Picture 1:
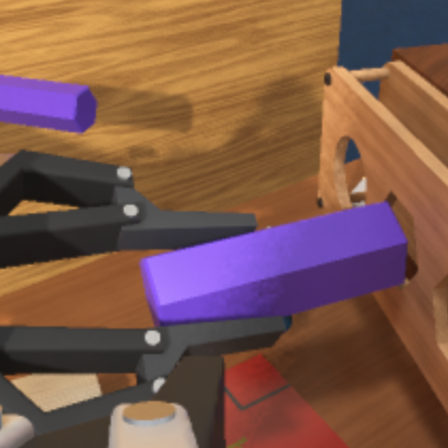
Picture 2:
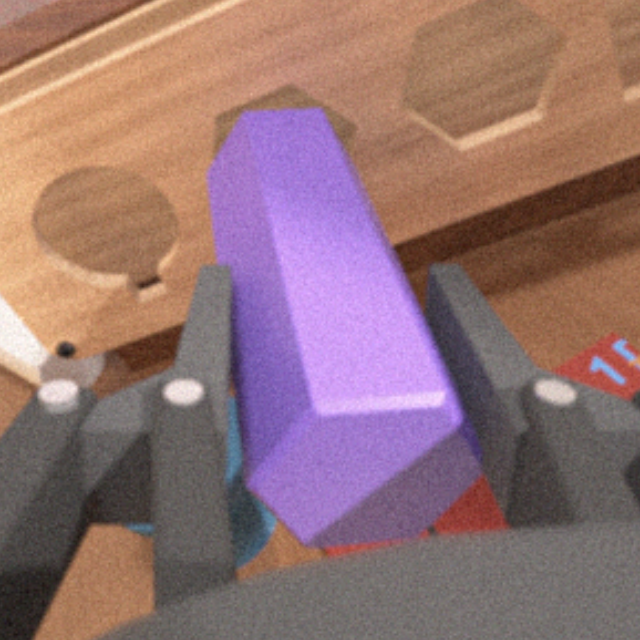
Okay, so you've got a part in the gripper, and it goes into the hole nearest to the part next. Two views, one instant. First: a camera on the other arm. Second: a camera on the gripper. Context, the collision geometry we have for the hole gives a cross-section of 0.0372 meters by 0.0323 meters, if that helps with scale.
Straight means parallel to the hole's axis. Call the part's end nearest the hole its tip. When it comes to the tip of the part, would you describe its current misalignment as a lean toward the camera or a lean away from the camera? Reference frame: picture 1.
Away
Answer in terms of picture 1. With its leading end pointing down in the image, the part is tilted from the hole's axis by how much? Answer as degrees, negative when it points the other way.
-5
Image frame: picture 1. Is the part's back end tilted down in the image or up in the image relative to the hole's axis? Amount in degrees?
Down, 5°
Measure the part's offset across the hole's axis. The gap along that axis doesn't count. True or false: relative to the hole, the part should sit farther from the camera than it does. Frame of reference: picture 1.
False
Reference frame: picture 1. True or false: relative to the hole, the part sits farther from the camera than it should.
True
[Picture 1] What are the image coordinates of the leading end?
[387, 242]
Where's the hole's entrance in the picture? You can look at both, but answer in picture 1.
[396, 241]
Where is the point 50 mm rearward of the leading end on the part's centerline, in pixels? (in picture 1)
[258, 275]
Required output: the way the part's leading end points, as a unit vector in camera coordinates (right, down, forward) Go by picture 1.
[0.94, -0.24, 0.25]
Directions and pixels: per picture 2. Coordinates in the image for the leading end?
[280, 166]
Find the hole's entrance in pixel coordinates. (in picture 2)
[282, 156]
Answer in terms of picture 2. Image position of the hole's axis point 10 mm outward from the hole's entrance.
[284, 178]
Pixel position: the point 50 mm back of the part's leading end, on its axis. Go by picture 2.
[320, 304]
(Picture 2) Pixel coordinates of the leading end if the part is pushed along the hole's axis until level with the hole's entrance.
[279, 160]
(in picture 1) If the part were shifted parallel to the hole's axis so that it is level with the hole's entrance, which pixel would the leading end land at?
[394, 241]
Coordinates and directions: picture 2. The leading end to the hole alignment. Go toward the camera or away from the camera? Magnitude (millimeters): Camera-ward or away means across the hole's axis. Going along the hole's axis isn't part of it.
Toward, 0.9 mm
